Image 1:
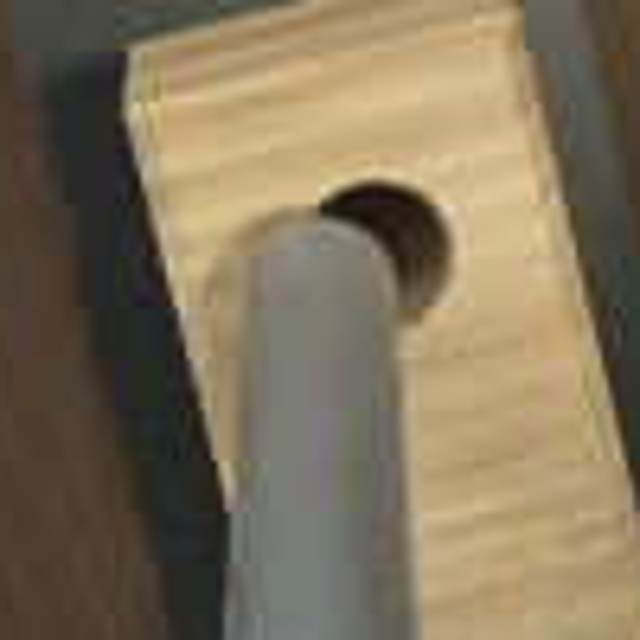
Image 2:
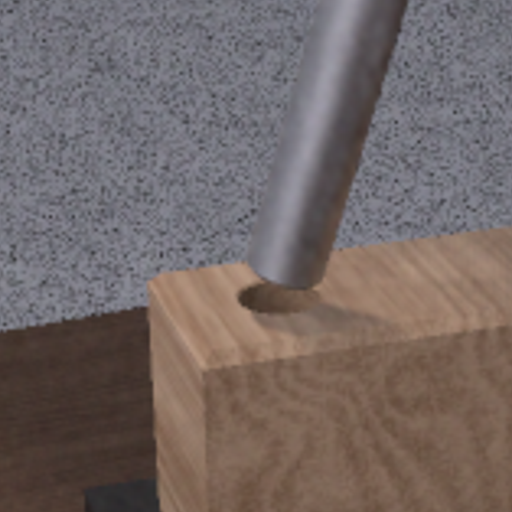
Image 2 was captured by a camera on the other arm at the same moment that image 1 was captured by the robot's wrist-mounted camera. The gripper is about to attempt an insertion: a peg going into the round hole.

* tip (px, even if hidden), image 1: (320,278)
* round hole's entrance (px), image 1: (375,260)
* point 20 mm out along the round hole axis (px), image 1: (402,323)
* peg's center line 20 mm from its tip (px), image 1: (320,424)
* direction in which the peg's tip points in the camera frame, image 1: [0.00, -0.37, 0.93]
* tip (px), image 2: (282,274)
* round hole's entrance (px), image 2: (279,296)
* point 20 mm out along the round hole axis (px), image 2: (277,156)
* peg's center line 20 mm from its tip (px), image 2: (322,137)
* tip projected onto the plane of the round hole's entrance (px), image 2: (283,309)
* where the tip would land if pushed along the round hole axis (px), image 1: (315,263)
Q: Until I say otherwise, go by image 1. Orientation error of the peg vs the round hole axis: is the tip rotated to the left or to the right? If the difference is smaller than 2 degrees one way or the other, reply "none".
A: right
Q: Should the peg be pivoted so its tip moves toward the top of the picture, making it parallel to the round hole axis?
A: no
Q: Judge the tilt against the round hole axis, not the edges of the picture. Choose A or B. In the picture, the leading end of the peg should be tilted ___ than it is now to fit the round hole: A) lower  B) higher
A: A
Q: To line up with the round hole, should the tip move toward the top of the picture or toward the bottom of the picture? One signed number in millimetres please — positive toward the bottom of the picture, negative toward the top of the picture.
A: -0.2
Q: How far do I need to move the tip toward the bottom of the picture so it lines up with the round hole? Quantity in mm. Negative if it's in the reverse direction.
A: -0.2
